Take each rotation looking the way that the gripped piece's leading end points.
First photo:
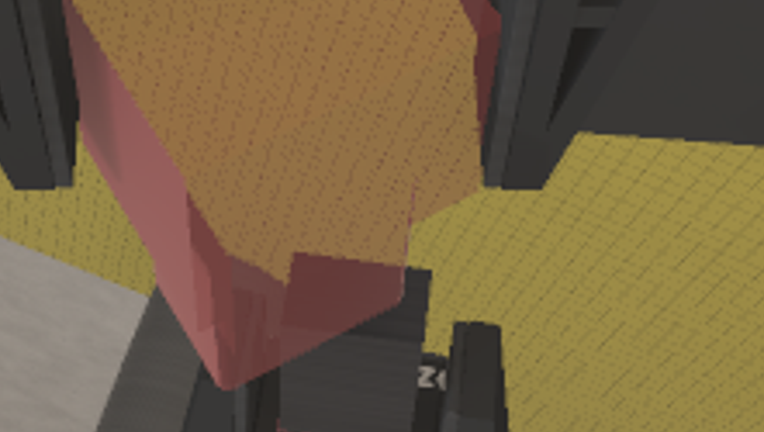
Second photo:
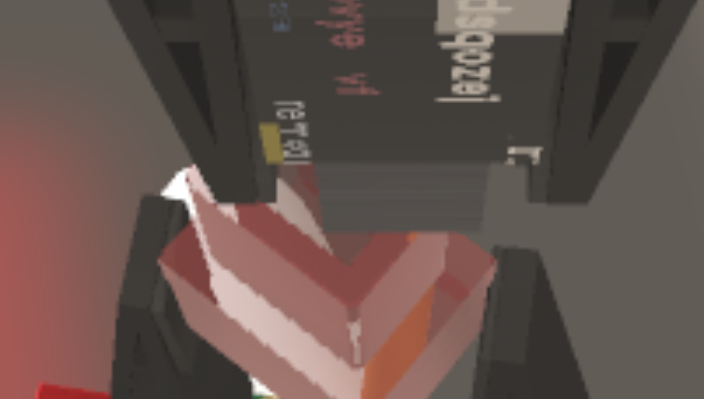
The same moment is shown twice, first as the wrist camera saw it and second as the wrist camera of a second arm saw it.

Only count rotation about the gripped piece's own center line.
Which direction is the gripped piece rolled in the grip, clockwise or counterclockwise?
Counterclockwise
